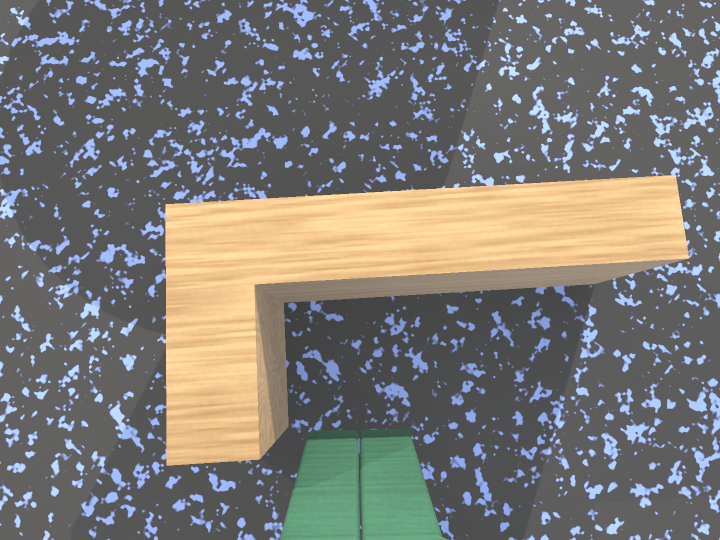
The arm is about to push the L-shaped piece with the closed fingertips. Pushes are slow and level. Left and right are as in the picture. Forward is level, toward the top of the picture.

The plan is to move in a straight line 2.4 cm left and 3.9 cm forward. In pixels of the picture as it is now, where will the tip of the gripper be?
(245, 276)

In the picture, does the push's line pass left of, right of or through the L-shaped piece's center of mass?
Left of it

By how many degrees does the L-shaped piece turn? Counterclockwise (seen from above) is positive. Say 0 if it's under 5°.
-39

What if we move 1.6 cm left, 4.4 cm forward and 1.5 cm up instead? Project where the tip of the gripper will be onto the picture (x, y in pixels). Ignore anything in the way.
(274, 238)

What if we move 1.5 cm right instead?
(435, 473)
